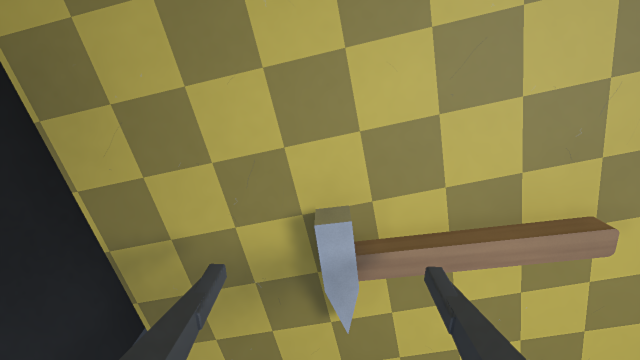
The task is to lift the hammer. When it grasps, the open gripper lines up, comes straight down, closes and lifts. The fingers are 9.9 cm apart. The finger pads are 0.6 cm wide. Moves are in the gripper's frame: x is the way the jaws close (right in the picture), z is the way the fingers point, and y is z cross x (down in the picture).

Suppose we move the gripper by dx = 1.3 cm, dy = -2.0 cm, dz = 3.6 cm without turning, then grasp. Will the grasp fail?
Yes

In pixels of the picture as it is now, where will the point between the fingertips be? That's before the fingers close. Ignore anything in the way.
[346, 205]

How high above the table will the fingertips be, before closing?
0.7 cm
